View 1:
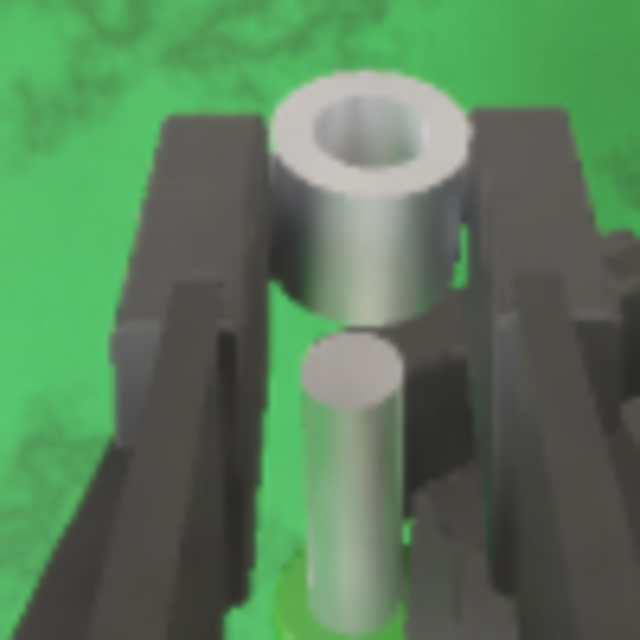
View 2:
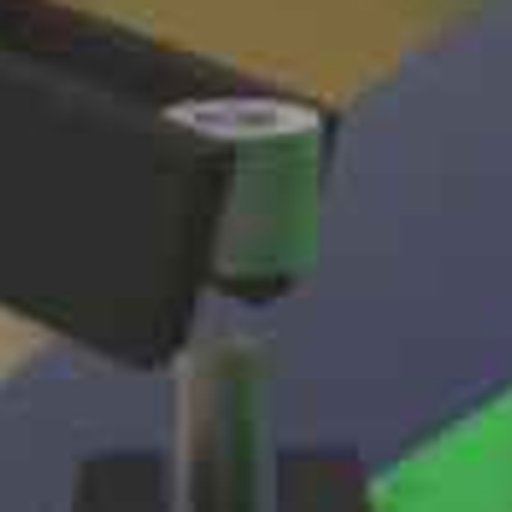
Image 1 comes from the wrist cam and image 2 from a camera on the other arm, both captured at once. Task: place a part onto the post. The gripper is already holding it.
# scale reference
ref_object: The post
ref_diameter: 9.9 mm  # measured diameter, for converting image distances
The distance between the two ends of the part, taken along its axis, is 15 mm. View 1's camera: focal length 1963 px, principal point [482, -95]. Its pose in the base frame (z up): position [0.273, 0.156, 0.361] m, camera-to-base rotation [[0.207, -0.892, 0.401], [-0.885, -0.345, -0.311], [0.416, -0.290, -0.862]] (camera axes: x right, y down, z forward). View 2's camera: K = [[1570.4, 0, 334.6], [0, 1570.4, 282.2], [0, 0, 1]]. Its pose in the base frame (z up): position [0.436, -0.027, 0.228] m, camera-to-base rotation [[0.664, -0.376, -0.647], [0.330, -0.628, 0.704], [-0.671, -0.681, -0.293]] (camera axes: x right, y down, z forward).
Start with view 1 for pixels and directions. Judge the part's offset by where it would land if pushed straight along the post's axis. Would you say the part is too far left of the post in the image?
No
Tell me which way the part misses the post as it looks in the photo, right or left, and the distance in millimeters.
Right, 1 millimeter
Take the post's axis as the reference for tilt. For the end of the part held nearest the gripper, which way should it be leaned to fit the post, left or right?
left
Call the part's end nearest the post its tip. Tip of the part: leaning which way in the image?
Left
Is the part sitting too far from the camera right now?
Yes
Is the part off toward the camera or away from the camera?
away from the camera
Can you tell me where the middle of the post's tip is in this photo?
[351, 369]
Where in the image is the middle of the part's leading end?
[363, 260]
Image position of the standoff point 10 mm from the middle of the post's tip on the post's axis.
[349, 295]
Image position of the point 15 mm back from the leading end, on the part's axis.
[371, 135]
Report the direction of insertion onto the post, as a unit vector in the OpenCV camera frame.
[-0.02, 0.83, 0.56]
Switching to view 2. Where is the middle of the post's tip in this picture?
[219, 343]
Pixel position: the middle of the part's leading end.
[238, 253]
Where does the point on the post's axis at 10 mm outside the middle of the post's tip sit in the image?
[217, 259]
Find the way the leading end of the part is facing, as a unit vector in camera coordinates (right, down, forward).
[-0.01, 0.95, 0.30]
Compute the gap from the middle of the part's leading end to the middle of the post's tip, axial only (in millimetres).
11 mm
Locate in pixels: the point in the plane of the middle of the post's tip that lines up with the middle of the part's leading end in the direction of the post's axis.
[239, 349]
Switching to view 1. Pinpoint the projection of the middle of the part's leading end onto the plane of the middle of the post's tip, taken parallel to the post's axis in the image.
[364, 344]
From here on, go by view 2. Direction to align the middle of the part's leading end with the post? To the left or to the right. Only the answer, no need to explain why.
left
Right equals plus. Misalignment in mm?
2 mm
